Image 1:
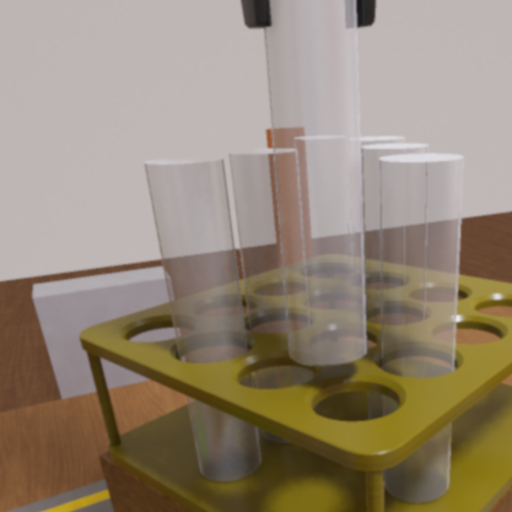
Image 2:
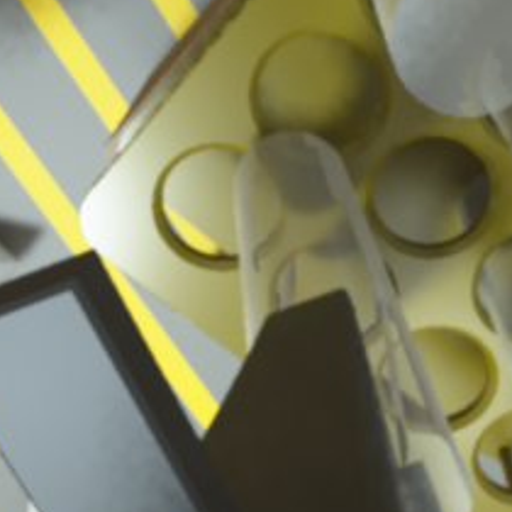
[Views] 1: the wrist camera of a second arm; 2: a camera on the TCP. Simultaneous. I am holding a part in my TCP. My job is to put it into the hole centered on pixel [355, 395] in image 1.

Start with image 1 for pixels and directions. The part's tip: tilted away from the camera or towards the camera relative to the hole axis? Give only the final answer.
Towards

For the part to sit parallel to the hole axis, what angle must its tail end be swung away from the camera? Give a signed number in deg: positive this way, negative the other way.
-6

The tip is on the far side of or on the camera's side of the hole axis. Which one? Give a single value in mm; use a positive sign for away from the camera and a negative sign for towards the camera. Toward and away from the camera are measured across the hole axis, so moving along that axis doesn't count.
17.4
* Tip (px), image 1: [328, 355]
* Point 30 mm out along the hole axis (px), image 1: [352, 308]
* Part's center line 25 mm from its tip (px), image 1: [324, 284]
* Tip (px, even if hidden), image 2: [290, 185]
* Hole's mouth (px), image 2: [220, 208]
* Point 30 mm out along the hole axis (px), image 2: [209, 255]
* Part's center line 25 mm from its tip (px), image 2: [299, 222]
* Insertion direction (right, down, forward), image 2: [-0.05, -0.41, 0.91]
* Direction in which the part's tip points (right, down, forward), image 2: [-0.14, -0.41, 0.90]
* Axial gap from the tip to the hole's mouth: 7.4 mm
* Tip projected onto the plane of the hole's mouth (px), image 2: [291, 175]
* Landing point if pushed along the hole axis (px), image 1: [329, 374]
